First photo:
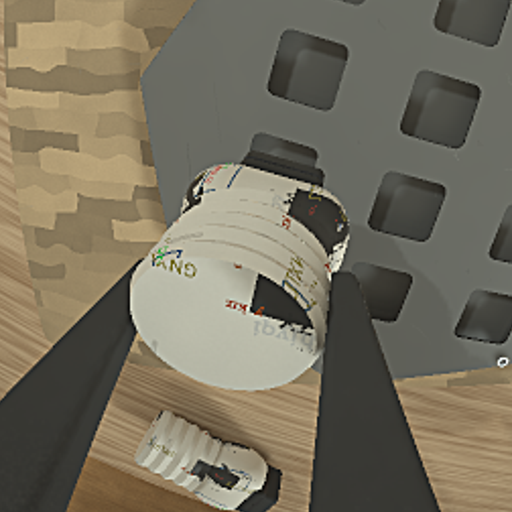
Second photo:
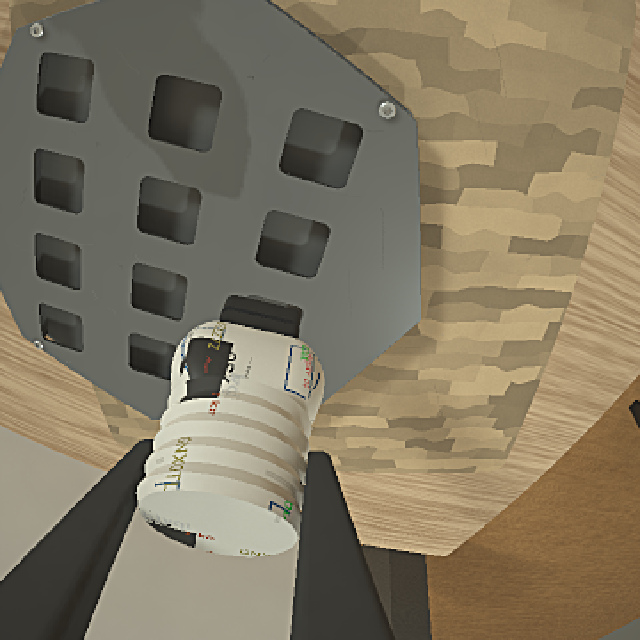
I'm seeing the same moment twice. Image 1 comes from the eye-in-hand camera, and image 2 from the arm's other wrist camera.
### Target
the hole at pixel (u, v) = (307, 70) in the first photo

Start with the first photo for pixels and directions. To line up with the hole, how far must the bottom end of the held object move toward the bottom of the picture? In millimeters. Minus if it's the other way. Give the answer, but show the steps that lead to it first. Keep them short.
Tip at (278, 194), hole at (307, 70)
Gap along the axis ≈ 47.2 mm
Pushed straight in, it lands at (294, 152)
Its miss has a component of 82.8 px toward the bottom of the picture
Scale that way ≈ 2.46 px/mm
Offset = 82.8 / 2.46 = 33.7 mm
Answer: -33.7
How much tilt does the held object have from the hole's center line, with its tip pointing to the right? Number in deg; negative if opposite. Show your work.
Tip at (278, 194)
50 mm back along its center line: (246, 267)
If it were straight, that would be at (250, 268)
The difference has a component of 3.7 px to the left
At about 4.1 px/mm, that's 3.7 / 4.1 = 0.9 mm
Its back end leans asin(0.9 / 50) = 1° that way, so its tip points to the right
Answer: 1
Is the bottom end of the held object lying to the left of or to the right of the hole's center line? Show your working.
Tip at (278, 194), hole at (307, 70)
Gap along the axis ≈ 47.2 mm
Pushed straight in, it lands at (294, 152)
Its miss has a component of 14.6 px to the left
Scale that way ≈ 2.51 px/mm
Offset = 14.6 / 2.51 = 5.8 mm
Answer: Left
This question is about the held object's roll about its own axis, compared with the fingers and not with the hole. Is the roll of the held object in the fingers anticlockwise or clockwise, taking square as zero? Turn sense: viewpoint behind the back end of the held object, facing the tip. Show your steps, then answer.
Across its tip, its midline runs from (242, 184) to (315, 204)
Square in the fingers, that would run from (241, 193) to (316, 196)
So it's rolled about 14° clockwise
Answer: Clockwise
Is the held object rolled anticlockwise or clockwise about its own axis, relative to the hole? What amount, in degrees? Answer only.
Anticlockwise, 2°
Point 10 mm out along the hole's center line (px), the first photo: (305, 74)
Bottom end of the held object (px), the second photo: (258, 329)
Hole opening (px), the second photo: (269, 323)
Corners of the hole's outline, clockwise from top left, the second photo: (246, 292), (305, 308), (291, 352), (236, 337)
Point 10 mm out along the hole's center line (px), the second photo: (266, 337)
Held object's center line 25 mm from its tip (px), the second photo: (247, 379)
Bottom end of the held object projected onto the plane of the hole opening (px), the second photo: (277, 261)
